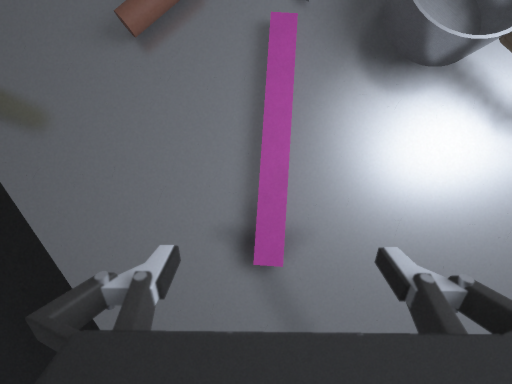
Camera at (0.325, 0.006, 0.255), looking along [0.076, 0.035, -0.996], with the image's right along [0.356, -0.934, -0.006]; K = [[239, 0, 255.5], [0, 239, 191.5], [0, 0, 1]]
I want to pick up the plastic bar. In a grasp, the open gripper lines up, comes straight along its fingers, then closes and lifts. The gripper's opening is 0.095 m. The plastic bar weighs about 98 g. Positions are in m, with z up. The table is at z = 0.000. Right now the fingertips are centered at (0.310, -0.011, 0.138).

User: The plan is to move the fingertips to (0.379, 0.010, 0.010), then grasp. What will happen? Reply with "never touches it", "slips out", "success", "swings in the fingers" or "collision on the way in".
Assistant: success
